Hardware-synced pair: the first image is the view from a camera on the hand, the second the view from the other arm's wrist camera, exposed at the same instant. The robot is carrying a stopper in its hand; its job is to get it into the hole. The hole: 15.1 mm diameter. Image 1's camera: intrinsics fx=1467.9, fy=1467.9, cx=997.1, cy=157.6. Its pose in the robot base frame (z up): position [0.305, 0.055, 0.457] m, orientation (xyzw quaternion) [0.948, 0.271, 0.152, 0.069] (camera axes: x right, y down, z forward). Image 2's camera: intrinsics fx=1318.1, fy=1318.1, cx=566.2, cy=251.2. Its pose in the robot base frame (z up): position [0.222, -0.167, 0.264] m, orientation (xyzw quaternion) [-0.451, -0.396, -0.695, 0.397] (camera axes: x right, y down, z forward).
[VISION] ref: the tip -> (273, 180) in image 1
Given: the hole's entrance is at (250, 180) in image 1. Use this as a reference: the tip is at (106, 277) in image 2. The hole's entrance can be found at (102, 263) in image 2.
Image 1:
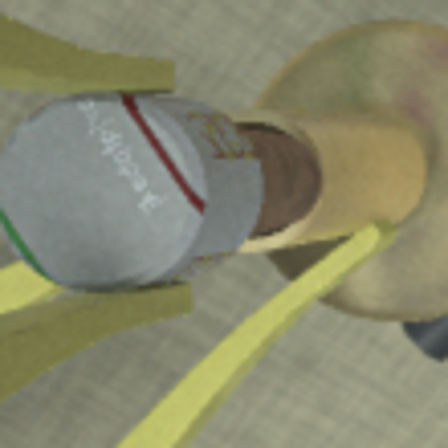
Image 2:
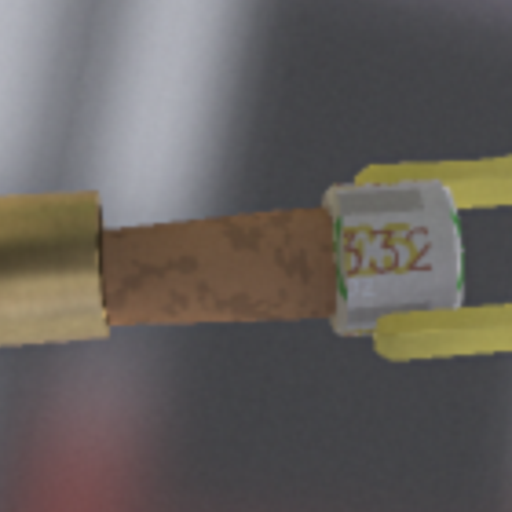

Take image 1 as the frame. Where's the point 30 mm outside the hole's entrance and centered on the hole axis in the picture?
(134, 187)
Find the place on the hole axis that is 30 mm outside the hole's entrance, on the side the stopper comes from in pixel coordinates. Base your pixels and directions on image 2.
(345, 247)
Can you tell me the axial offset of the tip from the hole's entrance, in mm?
0.2 mm
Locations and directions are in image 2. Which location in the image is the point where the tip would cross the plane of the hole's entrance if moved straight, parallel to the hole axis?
(105, 277)
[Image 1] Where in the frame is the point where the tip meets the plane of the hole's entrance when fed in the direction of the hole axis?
(273, 180)
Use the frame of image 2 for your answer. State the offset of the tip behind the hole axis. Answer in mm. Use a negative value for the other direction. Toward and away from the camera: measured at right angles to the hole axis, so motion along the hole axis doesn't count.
2.3
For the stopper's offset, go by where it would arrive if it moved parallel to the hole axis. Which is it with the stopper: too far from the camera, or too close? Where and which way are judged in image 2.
Too far from the camera, 2.3 mm.
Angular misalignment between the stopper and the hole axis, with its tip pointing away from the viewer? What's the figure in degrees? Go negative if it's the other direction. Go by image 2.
0
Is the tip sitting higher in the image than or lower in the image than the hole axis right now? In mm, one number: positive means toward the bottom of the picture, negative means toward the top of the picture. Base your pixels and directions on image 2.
1.7
